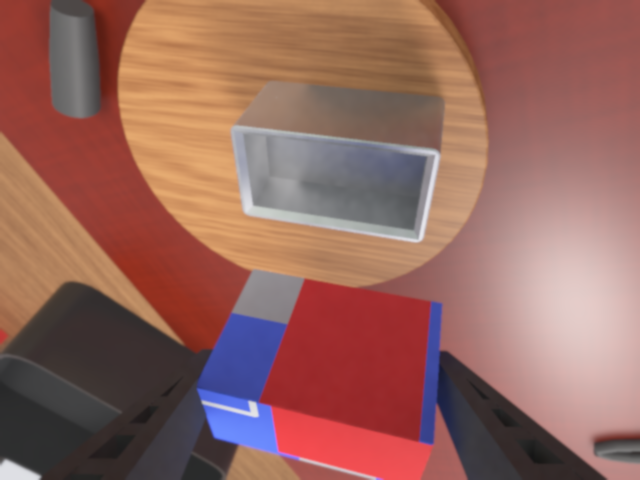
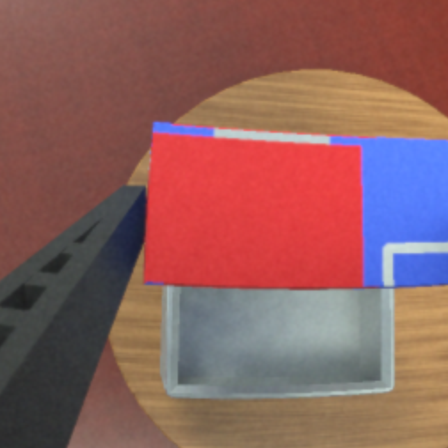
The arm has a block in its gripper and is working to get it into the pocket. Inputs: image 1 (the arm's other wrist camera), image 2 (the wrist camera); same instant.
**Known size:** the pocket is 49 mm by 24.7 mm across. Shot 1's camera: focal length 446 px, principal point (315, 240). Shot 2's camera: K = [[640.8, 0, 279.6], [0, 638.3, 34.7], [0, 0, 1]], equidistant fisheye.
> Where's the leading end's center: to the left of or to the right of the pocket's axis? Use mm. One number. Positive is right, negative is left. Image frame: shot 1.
+13.9

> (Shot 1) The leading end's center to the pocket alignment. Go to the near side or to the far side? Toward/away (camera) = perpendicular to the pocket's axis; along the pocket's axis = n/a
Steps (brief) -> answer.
Shot 1: leading end at (342, 313), pocket at (329, 187)
Shot 2: leading end at (267, 231), pocket at (285, 335)
Let g be the gap along the axis, d the offset away from shot 1's camera, and s the offset to the right in shot 1
s ≈ 13.9 mm
In shot 1 it looks 29.9 mm out along the axis: 0.61 g + 0.79 d - 0.07 s = 29.9
In shot 2 it looks -19.0 mm across the axis (down is positive): -1.0 d + 0.09 s = -19.0
Solving: g = 24.4 mm, d = 20.3 mm
Answer: Near side

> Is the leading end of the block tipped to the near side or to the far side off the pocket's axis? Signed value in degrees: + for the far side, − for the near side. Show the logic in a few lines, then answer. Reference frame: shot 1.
If it were straight, the block would be seen about 52° from end-on
It's seen about 52° from end-on
Its back end leans 52 - 52 = 0°
Answer: 0
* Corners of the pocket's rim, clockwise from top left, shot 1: (240, 136), (427, 159), (413, 234), (250, 209)
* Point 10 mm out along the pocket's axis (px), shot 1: (320, 209)
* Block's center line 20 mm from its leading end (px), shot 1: (325, 379)
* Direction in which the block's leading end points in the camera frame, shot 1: [0.25, -0.66, 0.71]
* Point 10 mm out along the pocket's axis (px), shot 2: (295, 338)
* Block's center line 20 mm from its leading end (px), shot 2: (290, 220)
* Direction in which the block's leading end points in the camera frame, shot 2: [-0.22, 0.38, 0.90]
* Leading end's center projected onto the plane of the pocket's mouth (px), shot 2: (246, 240)
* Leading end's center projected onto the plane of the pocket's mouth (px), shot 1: (359, 252)

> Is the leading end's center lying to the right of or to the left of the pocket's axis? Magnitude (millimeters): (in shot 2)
9.3 mm left

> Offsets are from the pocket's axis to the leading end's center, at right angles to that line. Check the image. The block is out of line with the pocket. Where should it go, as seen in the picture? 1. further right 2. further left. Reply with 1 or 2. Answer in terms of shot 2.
1
